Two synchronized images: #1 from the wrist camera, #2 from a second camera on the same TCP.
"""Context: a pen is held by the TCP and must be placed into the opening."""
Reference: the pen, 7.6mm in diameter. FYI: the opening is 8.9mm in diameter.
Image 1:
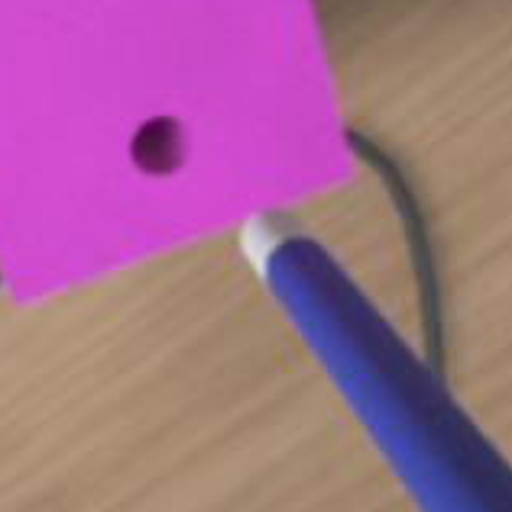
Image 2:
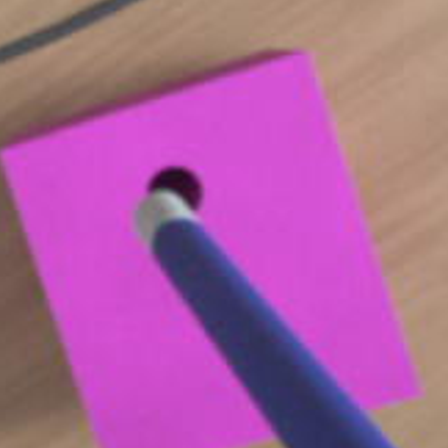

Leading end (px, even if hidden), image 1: (271, 234)
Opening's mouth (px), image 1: (161, 145)
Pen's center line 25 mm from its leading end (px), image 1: (320, 298)
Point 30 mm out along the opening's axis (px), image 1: (235, 234)
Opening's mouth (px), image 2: (174, 192)
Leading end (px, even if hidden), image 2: (157, 216)
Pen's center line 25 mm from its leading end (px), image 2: (199, 270)
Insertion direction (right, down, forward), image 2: [0.16, -0.07, 0.98]
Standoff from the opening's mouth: 31.1 mm
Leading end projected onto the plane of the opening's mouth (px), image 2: (148, 193)
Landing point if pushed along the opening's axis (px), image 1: (190, 143)
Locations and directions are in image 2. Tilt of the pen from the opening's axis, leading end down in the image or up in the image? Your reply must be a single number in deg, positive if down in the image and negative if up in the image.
-8
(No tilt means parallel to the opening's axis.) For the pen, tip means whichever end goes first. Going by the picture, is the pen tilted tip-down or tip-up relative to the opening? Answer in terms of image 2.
tip-up
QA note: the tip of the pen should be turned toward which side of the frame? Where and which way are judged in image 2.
Right
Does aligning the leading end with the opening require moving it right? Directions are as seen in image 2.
Yes
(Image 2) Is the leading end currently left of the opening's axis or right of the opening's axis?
Left
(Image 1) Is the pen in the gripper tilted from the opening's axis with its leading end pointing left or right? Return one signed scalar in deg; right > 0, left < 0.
9
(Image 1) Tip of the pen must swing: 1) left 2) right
1
